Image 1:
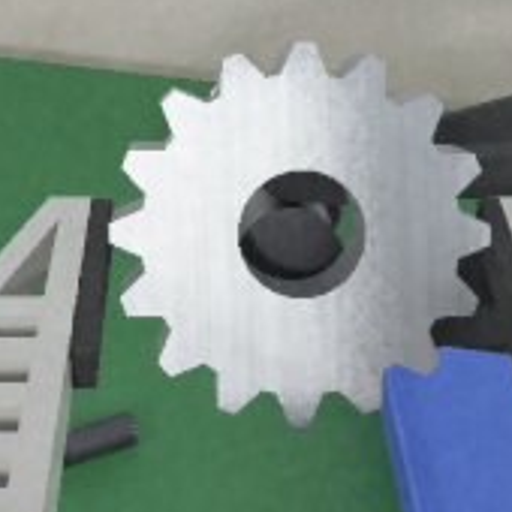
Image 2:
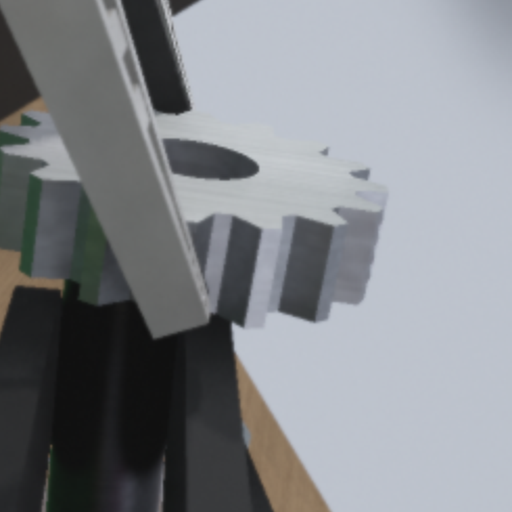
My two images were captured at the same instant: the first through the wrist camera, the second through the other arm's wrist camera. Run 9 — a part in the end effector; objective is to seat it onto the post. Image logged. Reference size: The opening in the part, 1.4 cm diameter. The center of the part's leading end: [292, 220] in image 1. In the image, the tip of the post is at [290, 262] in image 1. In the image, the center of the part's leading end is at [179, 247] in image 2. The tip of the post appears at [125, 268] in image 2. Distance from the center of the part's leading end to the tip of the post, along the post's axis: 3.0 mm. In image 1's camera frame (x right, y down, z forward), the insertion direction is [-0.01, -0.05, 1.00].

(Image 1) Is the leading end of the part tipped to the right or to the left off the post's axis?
Left
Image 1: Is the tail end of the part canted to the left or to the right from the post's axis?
Right
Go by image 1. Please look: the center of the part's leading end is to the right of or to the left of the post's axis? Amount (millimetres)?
0.0 mm
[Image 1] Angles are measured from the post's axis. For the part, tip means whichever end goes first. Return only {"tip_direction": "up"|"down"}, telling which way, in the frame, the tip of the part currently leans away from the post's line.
{"tip_direction": "down"}
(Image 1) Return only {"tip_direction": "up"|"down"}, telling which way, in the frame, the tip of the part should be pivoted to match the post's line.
{"tip_direction": "up"}
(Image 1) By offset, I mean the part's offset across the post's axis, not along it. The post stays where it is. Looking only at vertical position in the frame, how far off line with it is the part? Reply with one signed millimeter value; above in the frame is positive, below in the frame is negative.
+5.7 mm
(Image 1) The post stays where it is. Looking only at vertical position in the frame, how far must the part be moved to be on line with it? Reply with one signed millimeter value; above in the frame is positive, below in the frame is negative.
-5.7 mm
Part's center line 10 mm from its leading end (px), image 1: [301, 234]
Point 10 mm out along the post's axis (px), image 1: [296, 283]
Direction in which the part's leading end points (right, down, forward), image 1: [-0.05, 0.00, 1.00]
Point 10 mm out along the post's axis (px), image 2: [133, 179]
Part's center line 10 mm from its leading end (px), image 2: [194, 158]
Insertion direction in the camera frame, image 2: [-0.10, 0.94, 0.31]
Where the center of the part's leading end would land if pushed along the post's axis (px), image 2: [176, 273]
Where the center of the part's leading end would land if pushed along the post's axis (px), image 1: [290, 214]
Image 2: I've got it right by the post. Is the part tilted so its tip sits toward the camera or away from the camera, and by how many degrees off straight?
Tip away from the camera, 2°
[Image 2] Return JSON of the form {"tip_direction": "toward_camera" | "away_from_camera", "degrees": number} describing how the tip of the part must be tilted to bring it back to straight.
{"tip_direction": "toward_camera", "degrees": 2}
